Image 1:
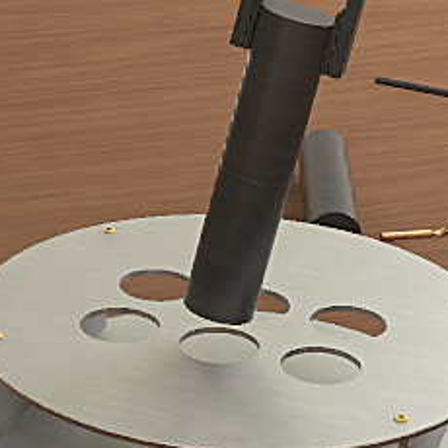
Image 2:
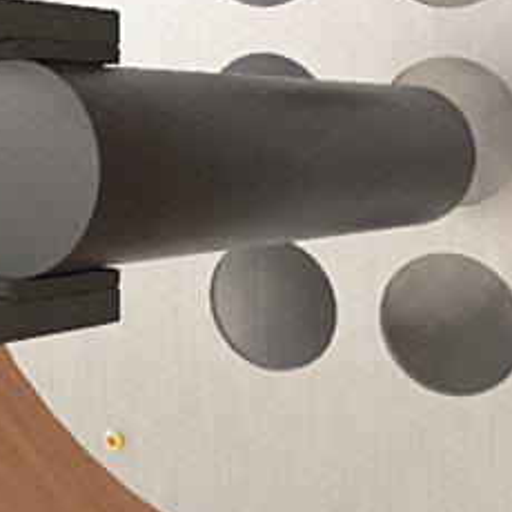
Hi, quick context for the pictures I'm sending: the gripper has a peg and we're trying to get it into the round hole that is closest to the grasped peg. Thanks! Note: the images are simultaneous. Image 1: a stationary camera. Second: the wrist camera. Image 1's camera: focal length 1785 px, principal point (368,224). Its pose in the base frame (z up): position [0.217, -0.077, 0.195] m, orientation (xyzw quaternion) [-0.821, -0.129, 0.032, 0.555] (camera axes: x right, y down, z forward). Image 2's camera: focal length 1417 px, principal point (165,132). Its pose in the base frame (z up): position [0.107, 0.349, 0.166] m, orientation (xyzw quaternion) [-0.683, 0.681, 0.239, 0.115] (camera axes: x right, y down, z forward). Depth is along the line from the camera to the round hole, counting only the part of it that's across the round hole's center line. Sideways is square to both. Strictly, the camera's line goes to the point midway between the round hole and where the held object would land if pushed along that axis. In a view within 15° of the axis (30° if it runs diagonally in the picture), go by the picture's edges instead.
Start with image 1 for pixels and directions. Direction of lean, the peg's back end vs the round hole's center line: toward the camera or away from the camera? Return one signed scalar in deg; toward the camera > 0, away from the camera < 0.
-2
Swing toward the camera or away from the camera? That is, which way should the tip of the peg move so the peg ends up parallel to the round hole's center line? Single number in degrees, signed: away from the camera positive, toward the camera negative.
+2
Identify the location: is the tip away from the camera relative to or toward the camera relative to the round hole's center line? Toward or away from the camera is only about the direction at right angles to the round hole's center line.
Away
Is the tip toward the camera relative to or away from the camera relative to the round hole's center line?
Away
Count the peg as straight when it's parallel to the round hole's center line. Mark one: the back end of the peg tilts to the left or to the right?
right
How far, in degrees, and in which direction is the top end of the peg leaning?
11° to the right
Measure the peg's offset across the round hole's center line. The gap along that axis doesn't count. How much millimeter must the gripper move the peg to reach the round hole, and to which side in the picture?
1.2 mm to the right
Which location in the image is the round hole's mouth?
(219,344)
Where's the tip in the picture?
(218,308)
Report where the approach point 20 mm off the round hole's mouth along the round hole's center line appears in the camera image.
(223,289)
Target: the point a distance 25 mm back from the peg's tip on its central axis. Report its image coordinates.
(237,239)
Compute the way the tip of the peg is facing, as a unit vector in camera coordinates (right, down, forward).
[-0.27, 0.91, 0.32]
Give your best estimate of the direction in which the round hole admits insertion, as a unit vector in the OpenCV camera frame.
[-0.09, 0.92, 0.38]
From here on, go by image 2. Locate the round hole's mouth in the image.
(449,132)
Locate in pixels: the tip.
(409,155)
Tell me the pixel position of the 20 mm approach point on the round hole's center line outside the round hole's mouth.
(410,153)
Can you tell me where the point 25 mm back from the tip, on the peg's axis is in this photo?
(340,157)
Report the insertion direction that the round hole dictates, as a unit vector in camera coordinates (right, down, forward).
[0.48, -0.17, 0.86]
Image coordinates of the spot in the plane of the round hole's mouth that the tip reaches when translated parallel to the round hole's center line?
(431,143)
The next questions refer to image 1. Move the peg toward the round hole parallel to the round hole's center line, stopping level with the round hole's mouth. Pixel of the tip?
(216,339)
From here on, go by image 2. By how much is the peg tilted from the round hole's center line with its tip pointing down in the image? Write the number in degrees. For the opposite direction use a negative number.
+11
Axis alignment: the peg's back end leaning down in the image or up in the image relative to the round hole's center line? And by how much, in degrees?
11° up
